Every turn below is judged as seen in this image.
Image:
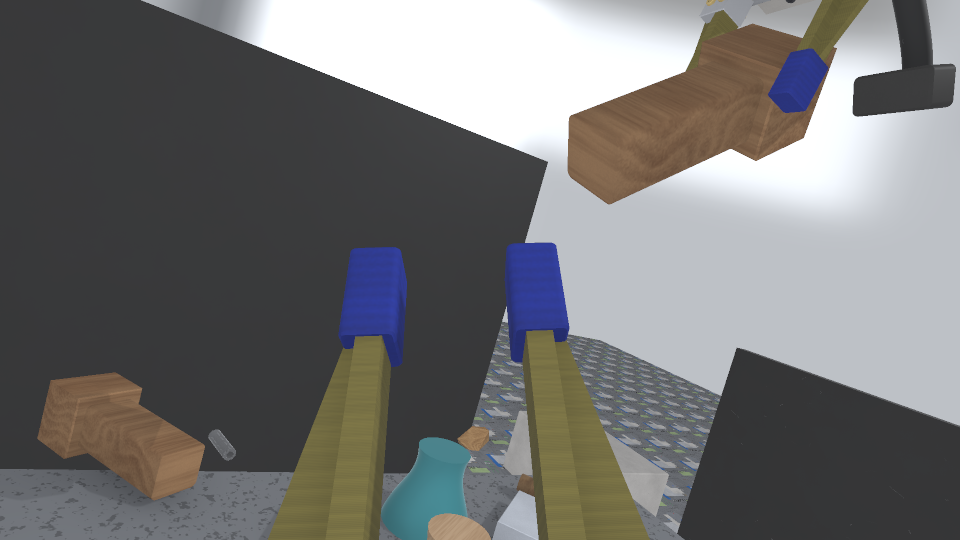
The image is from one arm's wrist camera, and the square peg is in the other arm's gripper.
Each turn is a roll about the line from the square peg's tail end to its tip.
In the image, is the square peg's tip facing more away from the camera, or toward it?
toward

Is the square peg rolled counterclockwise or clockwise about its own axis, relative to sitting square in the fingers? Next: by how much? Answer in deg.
clockwise, 26 degrees

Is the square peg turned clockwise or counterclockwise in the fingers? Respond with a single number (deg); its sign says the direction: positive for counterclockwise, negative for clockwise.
-26
